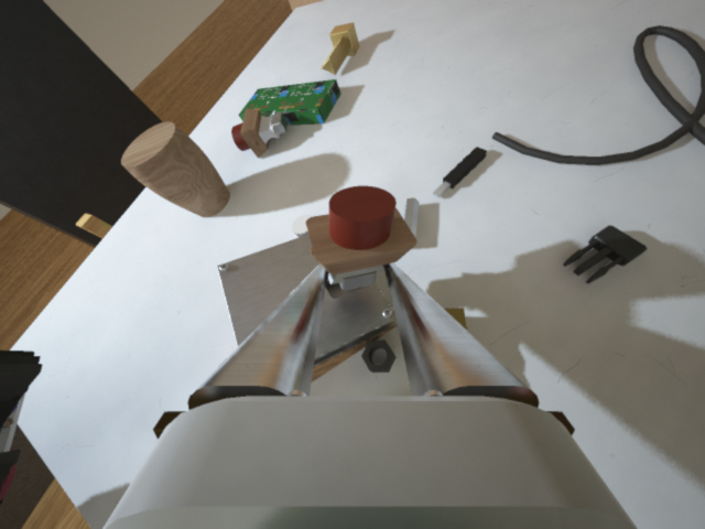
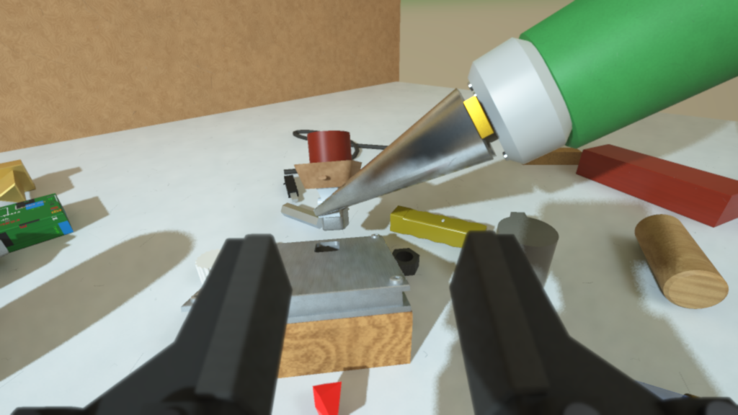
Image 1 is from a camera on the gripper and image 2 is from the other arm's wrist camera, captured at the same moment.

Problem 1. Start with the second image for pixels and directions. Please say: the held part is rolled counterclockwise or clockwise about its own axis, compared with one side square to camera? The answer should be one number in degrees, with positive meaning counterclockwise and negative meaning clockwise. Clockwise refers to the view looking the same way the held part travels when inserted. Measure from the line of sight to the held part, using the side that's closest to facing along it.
-12
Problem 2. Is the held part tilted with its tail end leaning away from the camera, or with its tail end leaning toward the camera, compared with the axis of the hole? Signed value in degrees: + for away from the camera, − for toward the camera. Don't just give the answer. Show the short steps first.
If it were straight, the held part would be seen about 78° from end-on
It's seen about 81° from end-on
Its tail end leans 81 - 78 = 3° away from the camera, so its tip points toward the camera
Final answer: 3
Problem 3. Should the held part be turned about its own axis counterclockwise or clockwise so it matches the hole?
counterclockwise
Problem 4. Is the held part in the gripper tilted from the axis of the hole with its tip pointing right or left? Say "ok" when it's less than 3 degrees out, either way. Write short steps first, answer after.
Tip at [336, 227]
50 mm back along its center line: [330, 157]
If it were straight, that would be at [331, 157]
The difference has a component of 0.4 px left
At about 1.44 px/mm, that's 0.4 / 1.44 = 0.3 mm
Its tail end leans asin(0.3 / 50) = 0° that way
Final answer: ok
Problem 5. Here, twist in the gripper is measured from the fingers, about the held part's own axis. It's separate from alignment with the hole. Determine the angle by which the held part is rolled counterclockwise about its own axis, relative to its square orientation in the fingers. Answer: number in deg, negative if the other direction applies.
17
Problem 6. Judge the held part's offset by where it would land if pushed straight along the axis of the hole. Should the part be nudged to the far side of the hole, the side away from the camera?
No
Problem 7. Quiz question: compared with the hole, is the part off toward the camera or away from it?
Away from it
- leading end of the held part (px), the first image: [356, 279]
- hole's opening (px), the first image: [343, 284]
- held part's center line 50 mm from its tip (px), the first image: [360, 225]
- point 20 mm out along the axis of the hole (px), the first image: [343, 268]
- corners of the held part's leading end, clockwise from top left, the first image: [337, 274], [368, 268], [375, 284], [342, 291]
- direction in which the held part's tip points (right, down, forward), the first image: [-0.04, 0.65, 0.76]
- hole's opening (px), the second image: [327, 246]
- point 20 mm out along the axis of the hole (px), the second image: [325, 218]
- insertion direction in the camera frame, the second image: [0.06, 0.99, 0.15]
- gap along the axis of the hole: 11.8 mm
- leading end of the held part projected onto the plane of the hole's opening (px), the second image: [337, 243]
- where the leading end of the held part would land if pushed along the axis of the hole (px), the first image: [355, 288]
